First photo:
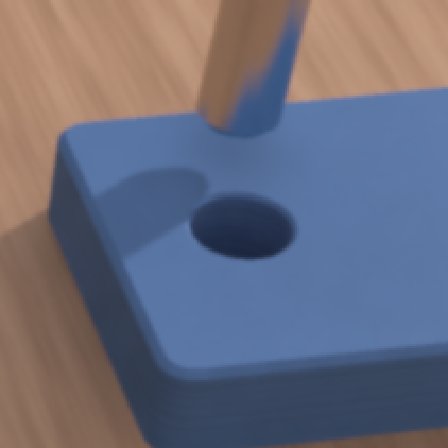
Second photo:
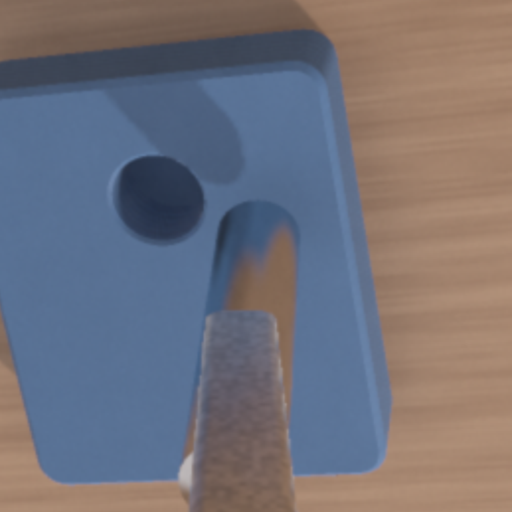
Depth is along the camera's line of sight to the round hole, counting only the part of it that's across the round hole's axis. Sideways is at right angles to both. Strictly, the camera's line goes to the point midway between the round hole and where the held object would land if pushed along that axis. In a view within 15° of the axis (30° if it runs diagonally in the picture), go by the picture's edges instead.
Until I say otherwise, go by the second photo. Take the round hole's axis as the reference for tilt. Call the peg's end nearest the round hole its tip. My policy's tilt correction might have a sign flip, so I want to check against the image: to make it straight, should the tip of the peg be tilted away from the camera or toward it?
The tip should be tilted away from the camera.
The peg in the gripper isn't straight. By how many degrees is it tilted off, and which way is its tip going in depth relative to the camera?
2°, tip toward the camera
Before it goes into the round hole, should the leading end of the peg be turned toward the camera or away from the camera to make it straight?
away
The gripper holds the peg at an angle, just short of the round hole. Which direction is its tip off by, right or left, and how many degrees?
Left, 7 degrees
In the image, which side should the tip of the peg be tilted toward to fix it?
Right
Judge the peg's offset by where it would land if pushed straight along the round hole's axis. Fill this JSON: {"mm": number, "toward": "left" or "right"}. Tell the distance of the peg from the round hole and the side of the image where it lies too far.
{"mm": 11.8, "toward": "right"}
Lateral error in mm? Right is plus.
11.8 mm
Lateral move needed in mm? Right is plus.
-11.8 mm
